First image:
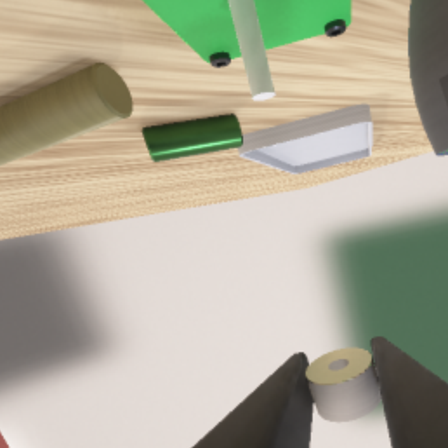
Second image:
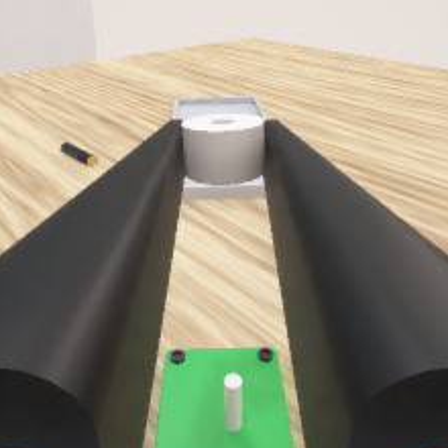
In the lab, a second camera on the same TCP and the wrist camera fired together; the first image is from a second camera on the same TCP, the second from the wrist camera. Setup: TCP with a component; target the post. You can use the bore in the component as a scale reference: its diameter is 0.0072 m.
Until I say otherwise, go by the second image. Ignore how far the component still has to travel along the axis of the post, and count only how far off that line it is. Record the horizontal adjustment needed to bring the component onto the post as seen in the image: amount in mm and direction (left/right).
3 mm right

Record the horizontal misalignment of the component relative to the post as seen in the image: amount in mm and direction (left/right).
3 mm left

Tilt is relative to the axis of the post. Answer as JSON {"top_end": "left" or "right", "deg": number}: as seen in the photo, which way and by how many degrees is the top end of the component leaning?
{"top_end": "left", "deg": 2}

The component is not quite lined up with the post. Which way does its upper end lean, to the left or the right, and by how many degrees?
To the left, 2°

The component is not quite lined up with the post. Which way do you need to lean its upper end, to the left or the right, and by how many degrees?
To the right, 2°

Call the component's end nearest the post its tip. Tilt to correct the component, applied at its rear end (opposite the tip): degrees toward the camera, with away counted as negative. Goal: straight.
7°

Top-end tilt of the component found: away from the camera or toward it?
The top end is tilted 7° away from the camera.

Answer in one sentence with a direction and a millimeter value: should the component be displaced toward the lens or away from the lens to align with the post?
It should be displaced 4 mm toward the lens.

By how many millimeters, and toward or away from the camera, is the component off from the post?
4 mm away from the camera.

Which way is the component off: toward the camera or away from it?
Away from the camera, 4 mm.
